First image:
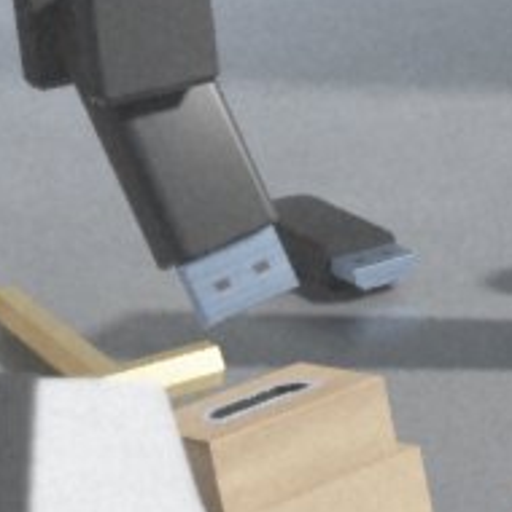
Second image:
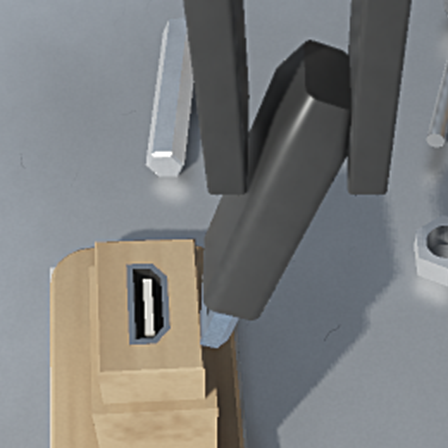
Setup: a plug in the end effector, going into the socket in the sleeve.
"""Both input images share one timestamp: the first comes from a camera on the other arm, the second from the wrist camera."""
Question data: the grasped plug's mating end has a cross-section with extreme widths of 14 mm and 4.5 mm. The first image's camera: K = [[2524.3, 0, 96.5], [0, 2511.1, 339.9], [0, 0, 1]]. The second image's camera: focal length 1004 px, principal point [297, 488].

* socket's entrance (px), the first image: [256, 400]
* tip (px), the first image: [248, 308]
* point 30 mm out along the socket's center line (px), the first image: [209, 172]
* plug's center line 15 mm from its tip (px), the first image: [201, 204]
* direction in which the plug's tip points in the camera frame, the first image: [0.41, 0.91, 0.00]
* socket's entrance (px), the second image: [148, 303]
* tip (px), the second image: [214, 313]
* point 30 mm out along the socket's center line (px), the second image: [136, 181]
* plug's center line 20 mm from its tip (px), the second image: [255, 228]
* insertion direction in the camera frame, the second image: [-0.08, 0.41, 0.91]
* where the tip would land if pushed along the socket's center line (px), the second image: [214, 343]
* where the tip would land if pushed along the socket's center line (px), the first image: [261, 371]
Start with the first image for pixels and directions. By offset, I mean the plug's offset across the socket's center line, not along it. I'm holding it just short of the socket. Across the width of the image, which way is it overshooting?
To the right.
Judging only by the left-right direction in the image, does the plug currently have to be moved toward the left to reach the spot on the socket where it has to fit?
Yes
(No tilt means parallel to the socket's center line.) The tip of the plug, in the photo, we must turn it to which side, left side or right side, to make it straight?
left
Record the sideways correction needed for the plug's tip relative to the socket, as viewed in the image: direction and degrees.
Left, 13°
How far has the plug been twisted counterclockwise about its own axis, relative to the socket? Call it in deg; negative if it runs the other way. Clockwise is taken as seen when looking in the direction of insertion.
-6
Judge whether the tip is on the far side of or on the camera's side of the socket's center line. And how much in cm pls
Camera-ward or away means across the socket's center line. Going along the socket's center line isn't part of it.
1.36 cm to the far side
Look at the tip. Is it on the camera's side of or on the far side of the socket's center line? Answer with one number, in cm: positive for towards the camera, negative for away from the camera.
-1.36
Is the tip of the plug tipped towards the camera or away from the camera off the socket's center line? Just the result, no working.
towards
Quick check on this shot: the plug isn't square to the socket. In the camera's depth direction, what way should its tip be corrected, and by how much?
Away from the camera, 12°
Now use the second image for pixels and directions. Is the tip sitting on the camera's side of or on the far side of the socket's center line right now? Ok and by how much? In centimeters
0.85 cm to the camera's side
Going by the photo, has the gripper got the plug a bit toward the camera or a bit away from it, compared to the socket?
A bit toward the camera, 8.5 mm.
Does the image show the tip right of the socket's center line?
yes
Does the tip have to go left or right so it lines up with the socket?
left
